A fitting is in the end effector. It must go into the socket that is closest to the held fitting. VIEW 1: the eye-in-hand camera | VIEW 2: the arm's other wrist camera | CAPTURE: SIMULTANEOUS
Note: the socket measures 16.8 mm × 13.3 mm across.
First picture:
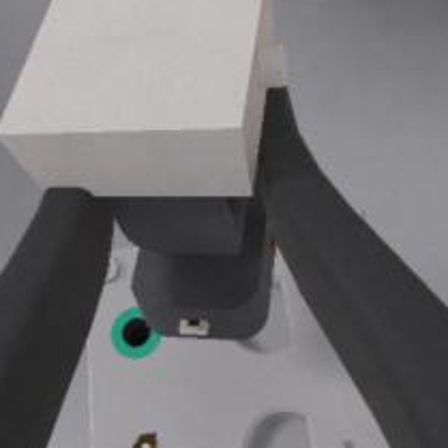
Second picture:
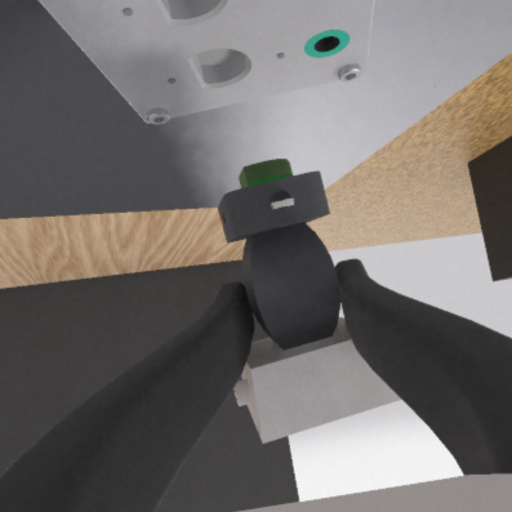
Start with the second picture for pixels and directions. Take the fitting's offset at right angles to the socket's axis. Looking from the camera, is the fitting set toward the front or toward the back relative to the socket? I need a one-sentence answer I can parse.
It is set toward the front.
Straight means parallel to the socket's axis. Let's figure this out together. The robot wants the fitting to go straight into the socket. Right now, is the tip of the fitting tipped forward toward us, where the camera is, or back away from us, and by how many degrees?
Forward toward us, 11 degrees.
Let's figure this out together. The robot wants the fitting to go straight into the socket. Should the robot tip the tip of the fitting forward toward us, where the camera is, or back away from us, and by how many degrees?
Back away from us, 11 degrees.
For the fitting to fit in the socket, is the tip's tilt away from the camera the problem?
No
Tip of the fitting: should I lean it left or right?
Right.
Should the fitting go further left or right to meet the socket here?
left
